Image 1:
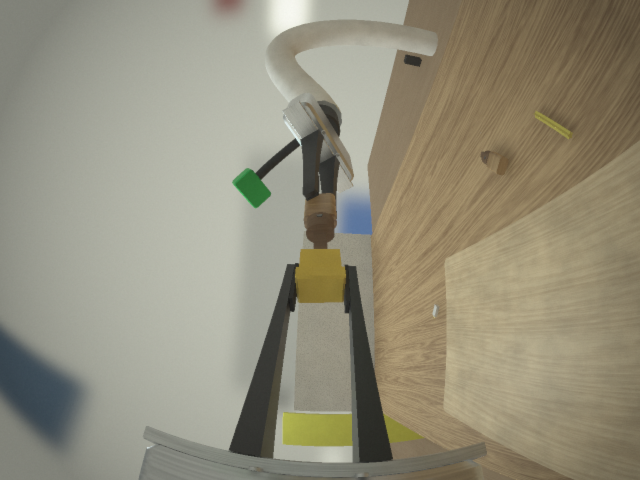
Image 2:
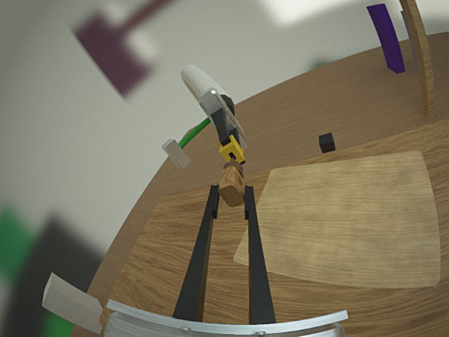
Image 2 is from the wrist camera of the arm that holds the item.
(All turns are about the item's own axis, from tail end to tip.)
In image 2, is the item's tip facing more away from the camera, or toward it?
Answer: away
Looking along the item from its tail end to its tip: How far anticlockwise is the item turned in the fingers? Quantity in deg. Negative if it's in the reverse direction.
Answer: 27
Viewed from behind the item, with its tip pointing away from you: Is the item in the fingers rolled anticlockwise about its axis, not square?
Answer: yes
